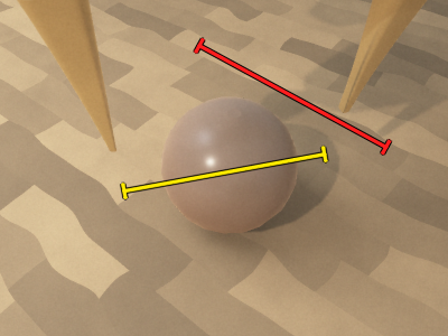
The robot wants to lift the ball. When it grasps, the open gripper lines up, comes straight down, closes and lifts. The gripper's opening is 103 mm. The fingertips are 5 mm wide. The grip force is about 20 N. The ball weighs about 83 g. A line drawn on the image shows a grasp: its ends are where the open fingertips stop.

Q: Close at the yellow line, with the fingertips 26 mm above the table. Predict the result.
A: It's held firmly, and lifts cleanly.
